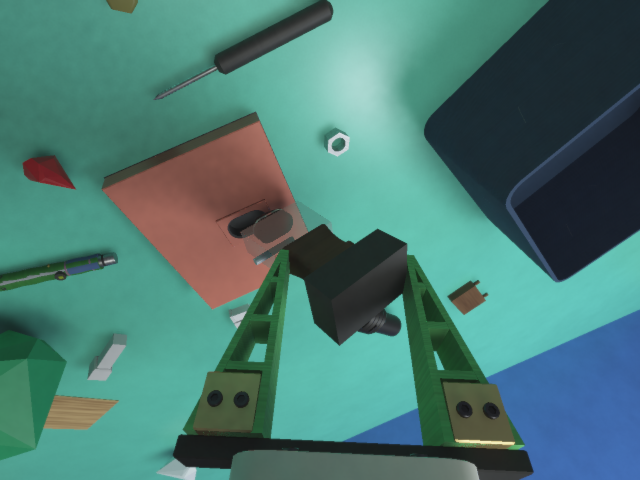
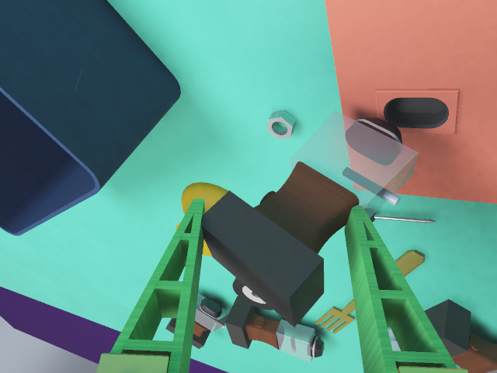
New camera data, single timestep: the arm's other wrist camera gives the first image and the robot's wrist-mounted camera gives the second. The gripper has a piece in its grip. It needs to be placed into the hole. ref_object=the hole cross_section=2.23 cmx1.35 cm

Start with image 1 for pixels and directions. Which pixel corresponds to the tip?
(265, 220)

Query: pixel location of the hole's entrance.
(248, 224)

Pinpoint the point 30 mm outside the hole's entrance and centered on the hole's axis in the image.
(257, 258)

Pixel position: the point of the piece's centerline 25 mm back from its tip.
(290, 237)

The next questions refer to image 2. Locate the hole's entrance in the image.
(415, 113)

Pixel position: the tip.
(385, 129)

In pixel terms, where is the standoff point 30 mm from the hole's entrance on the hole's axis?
(403, 167)

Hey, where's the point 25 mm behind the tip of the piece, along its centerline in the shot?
(347, 168)

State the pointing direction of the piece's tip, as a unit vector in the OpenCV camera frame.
[0.69, -0.64, 0.34]

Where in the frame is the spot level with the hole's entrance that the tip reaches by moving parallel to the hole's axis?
(388, 118)

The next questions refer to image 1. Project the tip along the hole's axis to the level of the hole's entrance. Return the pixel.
(263, 213)

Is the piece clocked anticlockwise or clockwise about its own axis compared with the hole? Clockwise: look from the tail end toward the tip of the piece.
Clockwise

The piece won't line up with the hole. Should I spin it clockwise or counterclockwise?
Spin it 11° counterclockwise.

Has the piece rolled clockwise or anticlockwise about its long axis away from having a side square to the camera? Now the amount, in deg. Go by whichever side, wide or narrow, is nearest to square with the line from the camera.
Clockwise, 33 degrees

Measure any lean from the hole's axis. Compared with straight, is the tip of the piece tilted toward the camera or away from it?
The tip is tilted 5° away from the camera.

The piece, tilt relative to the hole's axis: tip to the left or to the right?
Left

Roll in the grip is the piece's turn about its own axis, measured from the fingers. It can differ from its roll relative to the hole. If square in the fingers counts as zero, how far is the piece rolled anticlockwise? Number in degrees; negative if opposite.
13

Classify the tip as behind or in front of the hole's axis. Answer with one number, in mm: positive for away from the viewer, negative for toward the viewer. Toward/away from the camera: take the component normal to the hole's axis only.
-4.8

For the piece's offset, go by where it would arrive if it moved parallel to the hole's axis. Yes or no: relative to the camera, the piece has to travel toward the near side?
No
